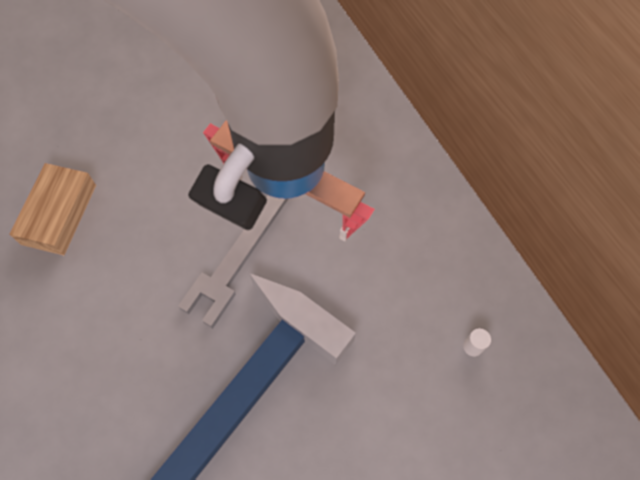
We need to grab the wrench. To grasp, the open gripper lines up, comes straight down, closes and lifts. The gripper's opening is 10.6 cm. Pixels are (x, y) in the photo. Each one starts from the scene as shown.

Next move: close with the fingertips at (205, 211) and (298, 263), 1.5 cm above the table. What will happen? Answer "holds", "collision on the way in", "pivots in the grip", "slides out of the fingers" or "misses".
misses

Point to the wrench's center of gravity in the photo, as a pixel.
(249, 239)

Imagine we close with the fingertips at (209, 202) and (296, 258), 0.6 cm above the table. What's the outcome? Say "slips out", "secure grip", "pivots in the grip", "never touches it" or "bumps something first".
secure grip

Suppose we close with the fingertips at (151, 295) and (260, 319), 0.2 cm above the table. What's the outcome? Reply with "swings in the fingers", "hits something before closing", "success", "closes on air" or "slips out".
swings in the fingers

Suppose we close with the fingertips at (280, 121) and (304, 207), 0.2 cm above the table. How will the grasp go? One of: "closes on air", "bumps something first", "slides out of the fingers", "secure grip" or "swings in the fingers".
swings in the fingers

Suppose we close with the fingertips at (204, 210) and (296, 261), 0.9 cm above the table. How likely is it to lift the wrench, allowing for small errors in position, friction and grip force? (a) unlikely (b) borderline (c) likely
b
